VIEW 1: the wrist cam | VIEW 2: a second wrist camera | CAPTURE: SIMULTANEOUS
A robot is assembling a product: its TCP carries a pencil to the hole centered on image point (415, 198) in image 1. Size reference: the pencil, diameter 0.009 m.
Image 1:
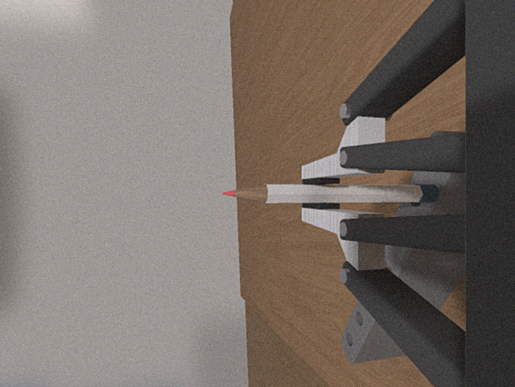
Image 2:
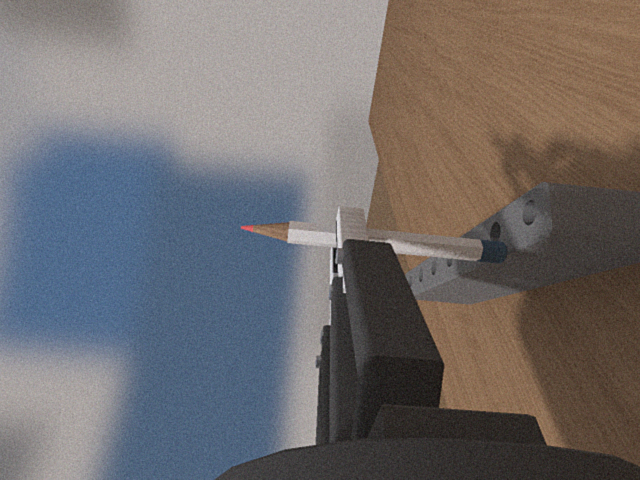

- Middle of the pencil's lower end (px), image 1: (433, 193)
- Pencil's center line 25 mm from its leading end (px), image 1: (390, 193)
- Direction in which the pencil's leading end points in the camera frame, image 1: [0.97, 0.00, 0.25]
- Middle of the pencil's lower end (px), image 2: (502, 252)
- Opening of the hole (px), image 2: (495, 232)
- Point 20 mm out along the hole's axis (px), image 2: (450, 228)
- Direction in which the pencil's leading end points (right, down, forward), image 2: [0.99, 0.10, 0.06]
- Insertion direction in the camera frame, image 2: [0.99, 0.09, 0.04]
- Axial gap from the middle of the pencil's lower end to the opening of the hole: 3 mm
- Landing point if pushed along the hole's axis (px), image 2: (510, 253)
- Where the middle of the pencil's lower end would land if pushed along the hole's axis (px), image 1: (439, 193)
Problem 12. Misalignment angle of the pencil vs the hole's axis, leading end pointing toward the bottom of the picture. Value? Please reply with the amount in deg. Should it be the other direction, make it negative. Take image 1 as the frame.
+1
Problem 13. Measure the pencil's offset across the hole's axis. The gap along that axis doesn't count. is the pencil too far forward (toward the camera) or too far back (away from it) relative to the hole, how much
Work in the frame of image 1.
too far forward, 17 mm
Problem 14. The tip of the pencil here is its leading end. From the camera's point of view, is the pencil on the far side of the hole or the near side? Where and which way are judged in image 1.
The near side
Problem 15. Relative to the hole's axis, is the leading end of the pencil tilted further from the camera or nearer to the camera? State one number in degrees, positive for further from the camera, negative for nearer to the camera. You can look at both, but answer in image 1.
+1
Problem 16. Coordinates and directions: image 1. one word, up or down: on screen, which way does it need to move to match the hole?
down
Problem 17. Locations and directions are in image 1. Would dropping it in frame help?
Yes
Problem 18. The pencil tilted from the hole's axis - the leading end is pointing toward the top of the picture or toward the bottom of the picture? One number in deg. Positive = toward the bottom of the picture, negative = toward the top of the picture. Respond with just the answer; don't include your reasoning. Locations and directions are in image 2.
0
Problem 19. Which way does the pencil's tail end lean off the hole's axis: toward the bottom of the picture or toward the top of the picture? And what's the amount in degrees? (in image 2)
0 degrees
